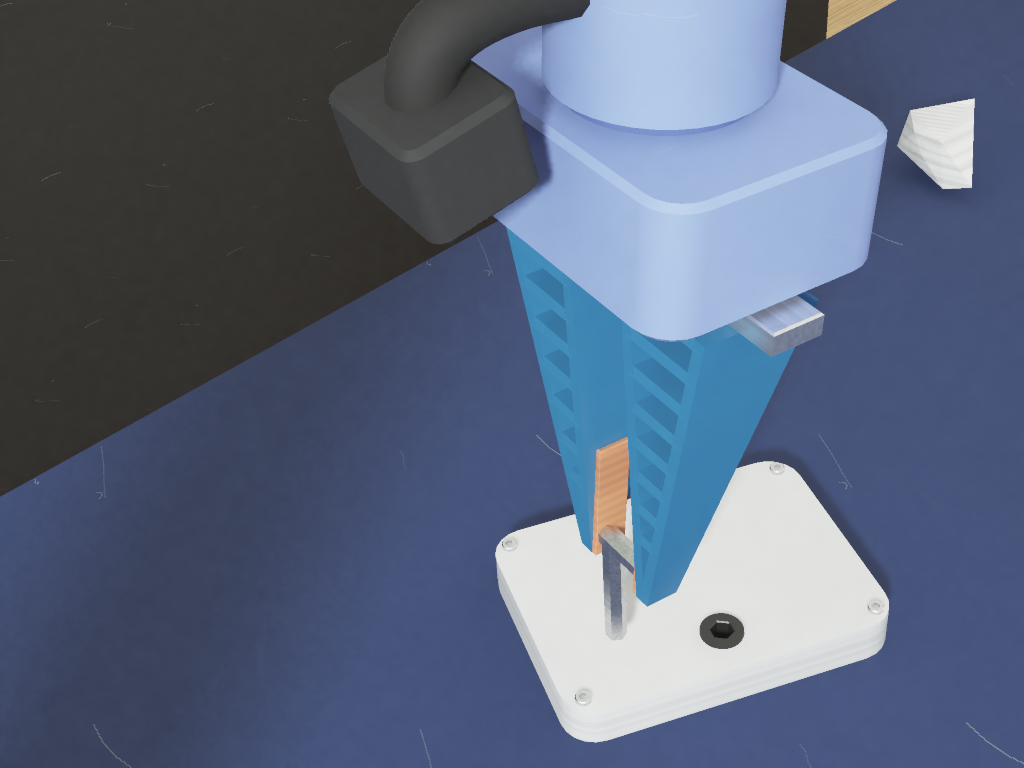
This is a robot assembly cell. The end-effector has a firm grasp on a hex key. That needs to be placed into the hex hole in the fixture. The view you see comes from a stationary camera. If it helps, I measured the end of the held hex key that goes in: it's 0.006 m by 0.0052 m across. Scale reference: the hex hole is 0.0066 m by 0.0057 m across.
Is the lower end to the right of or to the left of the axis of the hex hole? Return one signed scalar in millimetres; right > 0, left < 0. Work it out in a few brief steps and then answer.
Lower end at [616, 633], hex hole at [721, 629]
Gap along the axis ≈ 8.4 mm
Pushed straight in, it lands at [616, 654]
Its miss has a component of 105.0 px left
Scale that way ≈ 3.61 px/mm
Offset = 105.0 / 3.61 = 29.1 mm
Answer: -29.1
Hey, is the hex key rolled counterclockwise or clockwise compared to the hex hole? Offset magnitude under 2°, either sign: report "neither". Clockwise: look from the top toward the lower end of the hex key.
counterclockwise
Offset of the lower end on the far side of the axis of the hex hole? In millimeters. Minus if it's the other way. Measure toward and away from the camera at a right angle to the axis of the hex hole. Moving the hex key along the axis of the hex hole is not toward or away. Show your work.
Lower end at [616, 633], hex hole at [721, 629]
Gap along the axis ≈ 8.4 mm
Pushed straight in, it lands at [616, 654]
Its miss has a component of 26.2 px to the near side
Scale that way ≈ 2.72 px/mm
Offset = 26.2 / 2.72 = 9.6 mm
Answer: -9.6
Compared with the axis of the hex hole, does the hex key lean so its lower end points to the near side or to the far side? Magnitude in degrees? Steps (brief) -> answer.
If it were straight, the hex key would be seen about 42° from end-on
It's seen about 42° from end-on
Its top leans 42 - 42 = 0°
Answer: 0°
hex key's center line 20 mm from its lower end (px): [614, 583]
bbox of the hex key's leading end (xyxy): [605, 626, 626, 641]
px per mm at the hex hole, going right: 3.6
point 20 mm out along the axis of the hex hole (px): [723, 579]
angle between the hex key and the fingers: 4°
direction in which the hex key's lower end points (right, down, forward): [0.06, 0.77, 0.63]
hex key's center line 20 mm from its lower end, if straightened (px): [614, 583]
